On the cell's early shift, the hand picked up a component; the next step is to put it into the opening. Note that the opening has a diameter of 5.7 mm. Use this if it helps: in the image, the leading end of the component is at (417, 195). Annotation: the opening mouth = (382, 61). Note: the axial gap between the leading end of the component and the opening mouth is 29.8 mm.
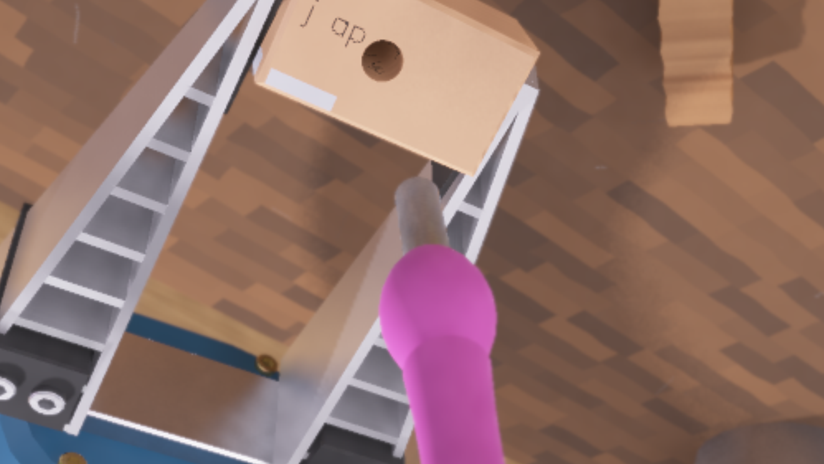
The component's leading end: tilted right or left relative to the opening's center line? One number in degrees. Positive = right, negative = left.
5

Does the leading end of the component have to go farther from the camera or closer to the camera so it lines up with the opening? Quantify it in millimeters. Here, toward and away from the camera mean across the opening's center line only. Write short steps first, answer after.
Leading end at (417, 195), opening at (382, 61)
Gap along the axis ≈ 29.8 mm
Pushed straight in, it lands at (384, 105)
Its miss has a component of 42.3 px farther from the camera
Scale that way ≈ 7.17 px/mm
Offset = 42.3 / 7.17 = 5.9 mm
Final answer: 5.9 mm closer

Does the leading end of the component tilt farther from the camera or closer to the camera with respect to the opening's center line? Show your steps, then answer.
If it were straight, the component would be seen about 26° from end-on
It's seen about 31° from end-on
Its rear end leans 31 - 26 = 5° farther from the camera, so its leading end points closer to the camera
Final answer: closer

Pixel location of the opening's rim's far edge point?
(389, 80)

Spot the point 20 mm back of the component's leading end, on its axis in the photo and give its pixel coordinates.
(433, 293)

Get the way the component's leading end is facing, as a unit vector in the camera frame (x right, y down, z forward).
[-0.12, -0.66, 0.74]

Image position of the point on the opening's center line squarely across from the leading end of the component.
(415, 145)
